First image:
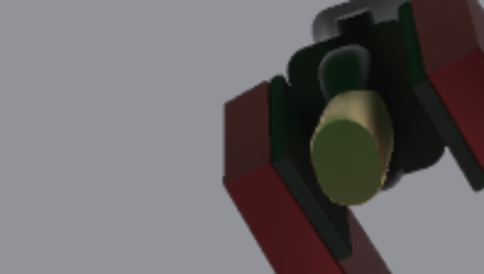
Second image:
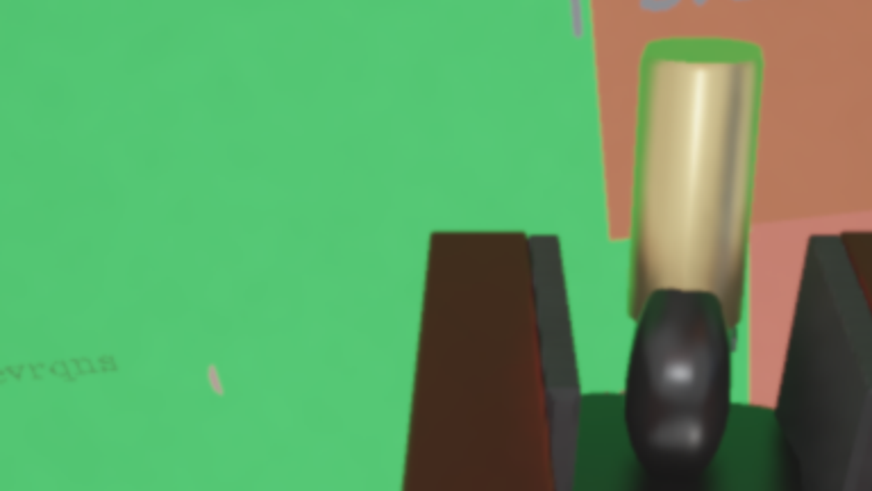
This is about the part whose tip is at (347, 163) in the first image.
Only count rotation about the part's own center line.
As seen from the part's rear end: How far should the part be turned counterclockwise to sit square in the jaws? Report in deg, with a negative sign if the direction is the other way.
-12

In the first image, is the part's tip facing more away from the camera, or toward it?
Toward
